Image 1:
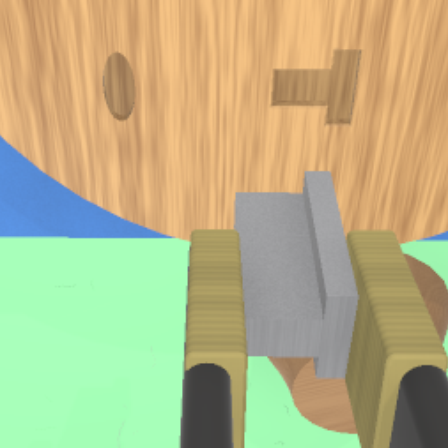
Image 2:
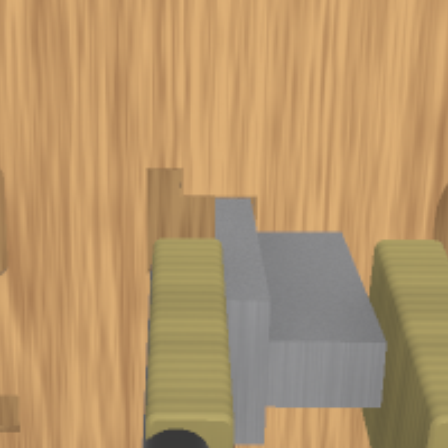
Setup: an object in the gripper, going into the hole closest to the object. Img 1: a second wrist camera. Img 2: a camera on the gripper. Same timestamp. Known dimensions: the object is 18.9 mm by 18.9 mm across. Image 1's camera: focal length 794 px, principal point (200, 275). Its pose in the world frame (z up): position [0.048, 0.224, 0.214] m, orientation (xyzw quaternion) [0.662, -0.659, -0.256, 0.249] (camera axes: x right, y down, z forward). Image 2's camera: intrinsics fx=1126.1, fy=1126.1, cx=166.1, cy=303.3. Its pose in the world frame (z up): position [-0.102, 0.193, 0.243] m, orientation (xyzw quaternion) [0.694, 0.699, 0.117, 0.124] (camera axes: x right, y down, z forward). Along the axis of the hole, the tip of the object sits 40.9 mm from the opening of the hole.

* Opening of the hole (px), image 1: (314, 89)
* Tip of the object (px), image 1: (280, 210)
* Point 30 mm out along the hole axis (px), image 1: (328, 157)
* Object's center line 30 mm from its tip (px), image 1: (291, 303)
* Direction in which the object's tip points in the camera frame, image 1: [0.01, -0.62, 0.78]
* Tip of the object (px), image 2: (276, 258)
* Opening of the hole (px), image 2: (201, 222)
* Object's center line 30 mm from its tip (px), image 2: (296, 342)
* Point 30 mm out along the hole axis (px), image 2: (204, 272)
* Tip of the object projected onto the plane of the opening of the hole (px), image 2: (258, 192)
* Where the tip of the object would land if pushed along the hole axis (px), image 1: (269, 110)
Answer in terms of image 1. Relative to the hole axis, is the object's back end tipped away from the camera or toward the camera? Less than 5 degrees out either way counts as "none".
none
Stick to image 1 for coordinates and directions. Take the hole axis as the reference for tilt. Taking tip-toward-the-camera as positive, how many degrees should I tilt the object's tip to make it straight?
3 degrees
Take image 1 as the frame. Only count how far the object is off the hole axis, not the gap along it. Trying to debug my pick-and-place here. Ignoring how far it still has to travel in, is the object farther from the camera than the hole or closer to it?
Farther
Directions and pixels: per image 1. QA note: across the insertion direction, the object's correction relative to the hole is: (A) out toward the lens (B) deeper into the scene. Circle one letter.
A
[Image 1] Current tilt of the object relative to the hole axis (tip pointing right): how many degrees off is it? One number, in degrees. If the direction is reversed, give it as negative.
-1
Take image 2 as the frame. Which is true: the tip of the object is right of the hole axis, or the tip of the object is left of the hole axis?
Right
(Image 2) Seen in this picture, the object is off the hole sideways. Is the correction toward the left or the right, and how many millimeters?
Toward the left, 10.6 mm
